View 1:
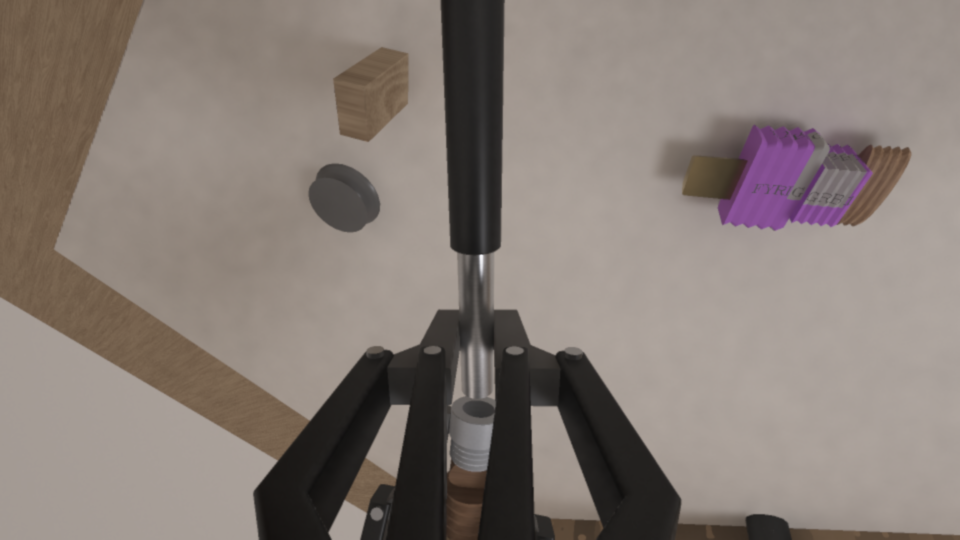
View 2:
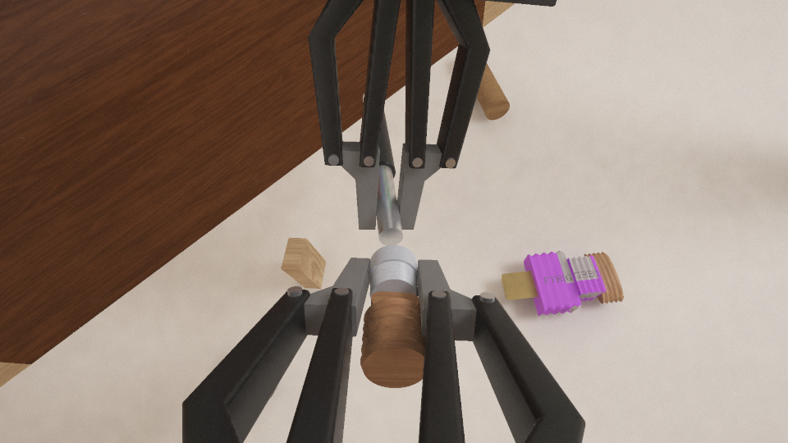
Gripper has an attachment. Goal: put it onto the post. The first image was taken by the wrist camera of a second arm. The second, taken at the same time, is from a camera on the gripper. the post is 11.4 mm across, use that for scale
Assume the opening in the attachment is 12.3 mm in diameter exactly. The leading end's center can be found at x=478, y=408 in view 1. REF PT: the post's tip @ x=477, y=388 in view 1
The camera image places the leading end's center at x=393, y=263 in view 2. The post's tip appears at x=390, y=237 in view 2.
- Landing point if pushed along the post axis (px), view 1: x=478, y=381
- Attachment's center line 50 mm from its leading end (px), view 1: x=466, y=518
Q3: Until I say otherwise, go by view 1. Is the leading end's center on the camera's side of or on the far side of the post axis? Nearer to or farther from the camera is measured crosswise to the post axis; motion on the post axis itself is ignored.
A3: Far side
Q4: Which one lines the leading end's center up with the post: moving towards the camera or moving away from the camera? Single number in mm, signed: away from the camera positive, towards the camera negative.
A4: -4.0
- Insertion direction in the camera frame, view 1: [-0.01, -0.91, -0.41]
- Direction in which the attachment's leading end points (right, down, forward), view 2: [0.00, -0.54, 0.84]
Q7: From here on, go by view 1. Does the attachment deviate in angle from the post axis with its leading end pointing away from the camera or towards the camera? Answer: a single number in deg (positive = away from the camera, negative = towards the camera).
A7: 11
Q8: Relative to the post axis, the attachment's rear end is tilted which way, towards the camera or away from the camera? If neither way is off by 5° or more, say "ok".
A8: Towards
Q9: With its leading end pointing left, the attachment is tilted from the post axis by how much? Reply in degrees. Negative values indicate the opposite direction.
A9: -6
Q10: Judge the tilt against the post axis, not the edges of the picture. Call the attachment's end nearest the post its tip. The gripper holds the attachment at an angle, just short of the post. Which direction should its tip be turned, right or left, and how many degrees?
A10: Left, 6 degrees
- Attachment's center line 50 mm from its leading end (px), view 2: x=395, y=361
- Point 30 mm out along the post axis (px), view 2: x=398, y=289
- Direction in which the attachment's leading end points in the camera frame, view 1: [0.09, -0.97, -0.24]
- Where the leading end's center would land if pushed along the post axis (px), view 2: x=390, y=243
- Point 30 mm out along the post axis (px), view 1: x=478, y=450
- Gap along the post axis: 12.8 mm
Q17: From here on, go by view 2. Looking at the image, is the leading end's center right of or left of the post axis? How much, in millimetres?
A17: Left, 0.5 mm
